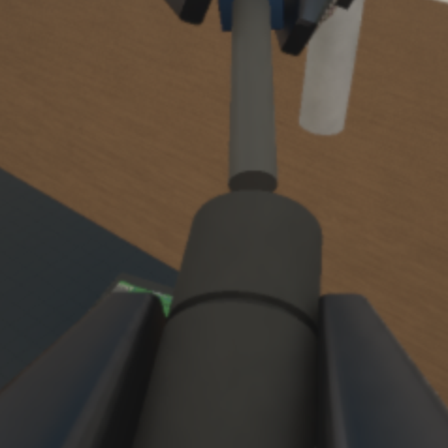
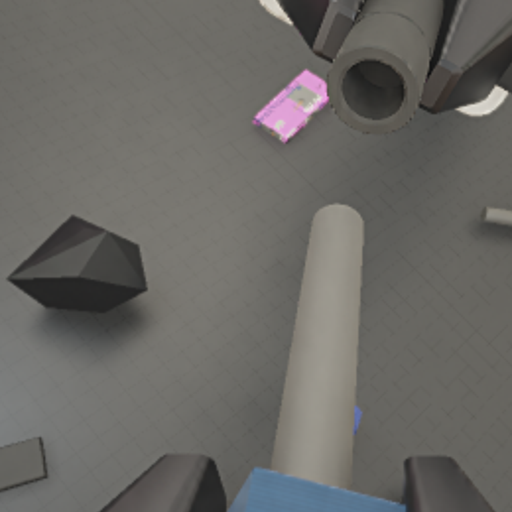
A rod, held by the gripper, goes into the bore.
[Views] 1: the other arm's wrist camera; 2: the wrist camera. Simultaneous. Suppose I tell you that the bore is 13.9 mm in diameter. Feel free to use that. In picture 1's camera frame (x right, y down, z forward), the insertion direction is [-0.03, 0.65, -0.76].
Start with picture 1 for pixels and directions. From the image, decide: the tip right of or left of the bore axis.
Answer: Left
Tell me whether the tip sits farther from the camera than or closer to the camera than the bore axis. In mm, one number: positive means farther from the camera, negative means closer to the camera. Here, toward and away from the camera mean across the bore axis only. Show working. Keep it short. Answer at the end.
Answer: Picture 1: tip at (253, 185), bore at (257, 232)
Picture 2: tip at (338, 225), bore at (372, 93)
Let g be the gap along the axis, d the offset away from picture 1's camera, and s the offset to the right in picture 1
s ≈ -2.2 mm
In picture 1 it looks 9.9 mm out along the axis: 0.78 g - 0.62 d - 0.01 s = 9.9
In picture 2 it looks 26.8 mm out along the axis: 0.49 g + 0.87 d + 0.08 s = 26.8
Solving: g = 25.8 mm, d = 16.5 mm
So: +16.5
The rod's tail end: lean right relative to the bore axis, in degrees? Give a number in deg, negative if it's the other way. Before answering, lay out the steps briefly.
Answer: Tip at (253, 185)
50 mm back along its center line: (251, 34)
If it were straight, that would be at (274, 57)
The difference has a component of 25.8 px left
At about 3.63 px/mm, that's 25.8 / 3.63 = 7.1 mm
Its tail end leans asin(7.1 / 50) = 8° that way, so its tip points right
So: -8
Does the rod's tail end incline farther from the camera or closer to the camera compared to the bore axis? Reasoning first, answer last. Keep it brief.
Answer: Tip at (253, 185)
50 mm back along its center line: (251, 34)
If it were straight, that would be at (274, 57)
The difference has a component of 20.1 px closer to the camera
At about 3.05 px/mm, that's 20.1 / 3.05 = 6.6 mm
Its tail end leans asin(6.6 / 50) = 8° that way, so its tip points farther from the camera
So: Closer
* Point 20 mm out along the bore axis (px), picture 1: (269, 148)
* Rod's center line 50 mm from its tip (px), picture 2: (315, 431)
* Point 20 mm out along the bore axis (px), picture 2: (352, 142)
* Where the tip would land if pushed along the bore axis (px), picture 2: (363, 157)
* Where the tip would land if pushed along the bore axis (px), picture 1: (235, 288)
